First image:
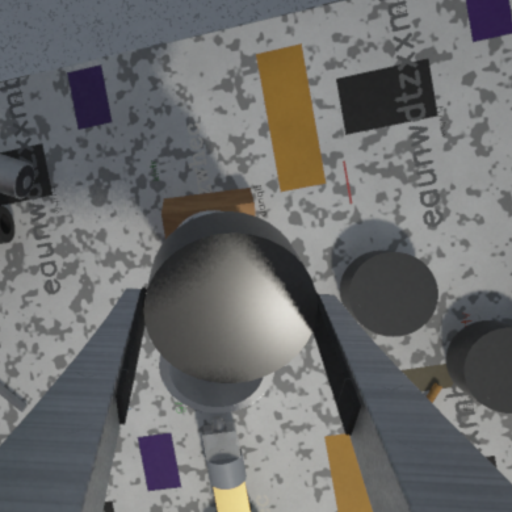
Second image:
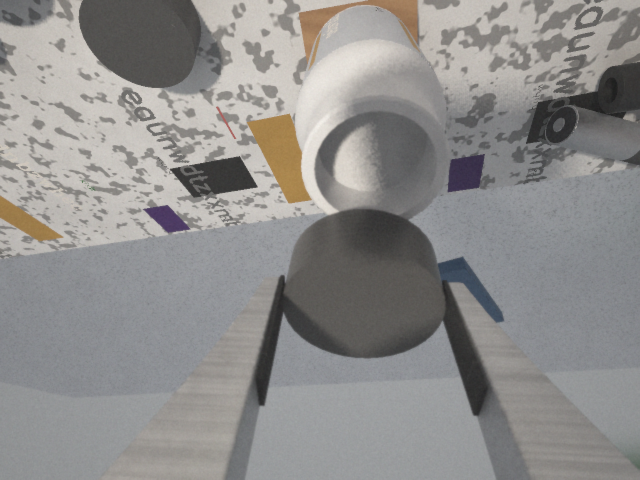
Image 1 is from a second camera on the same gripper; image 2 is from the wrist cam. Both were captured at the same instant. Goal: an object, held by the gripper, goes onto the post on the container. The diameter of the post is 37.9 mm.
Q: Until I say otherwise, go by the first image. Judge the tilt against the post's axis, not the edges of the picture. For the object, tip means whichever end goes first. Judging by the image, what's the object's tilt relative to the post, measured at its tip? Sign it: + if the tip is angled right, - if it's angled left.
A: -2.1°

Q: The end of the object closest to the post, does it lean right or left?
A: It leans left.

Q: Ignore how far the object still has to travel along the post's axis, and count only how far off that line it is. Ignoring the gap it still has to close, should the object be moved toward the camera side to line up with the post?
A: No

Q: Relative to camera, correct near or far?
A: Far

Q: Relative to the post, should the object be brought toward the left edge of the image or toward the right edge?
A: It should be brought toward the left edge.

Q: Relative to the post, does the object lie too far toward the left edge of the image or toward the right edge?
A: It lies too far toward the right edge.
